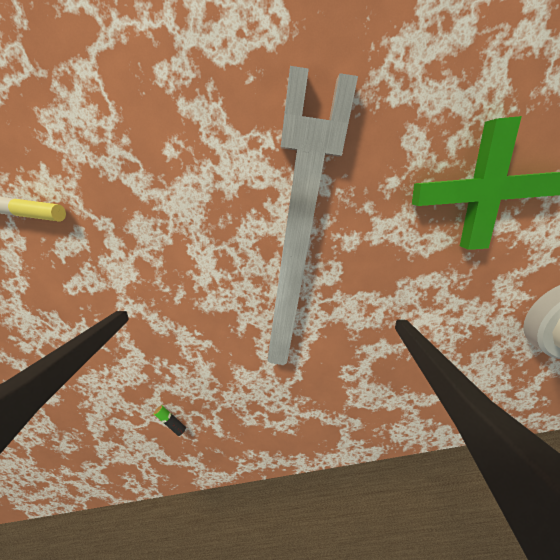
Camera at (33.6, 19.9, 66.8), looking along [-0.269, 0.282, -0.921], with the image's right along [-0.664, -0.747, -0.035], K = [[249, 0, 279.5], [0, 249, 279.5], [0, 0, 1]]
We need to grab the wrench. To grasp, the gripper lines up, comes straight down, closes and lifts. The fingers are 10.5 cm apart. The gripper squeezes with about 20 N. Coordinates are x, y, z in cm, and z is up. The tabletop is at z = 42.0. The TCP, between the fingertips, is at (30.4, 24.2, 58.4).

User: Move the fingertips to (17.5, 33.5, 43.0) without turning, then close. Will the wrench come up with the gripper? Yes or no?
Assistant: No

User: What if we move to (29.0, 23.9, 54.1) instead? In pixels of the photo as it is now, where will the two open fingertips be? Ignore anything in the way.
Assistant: (196, 290) and (382, 295)

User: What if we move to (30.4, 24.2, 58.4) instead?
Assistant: (127, 315) and (395, 323)
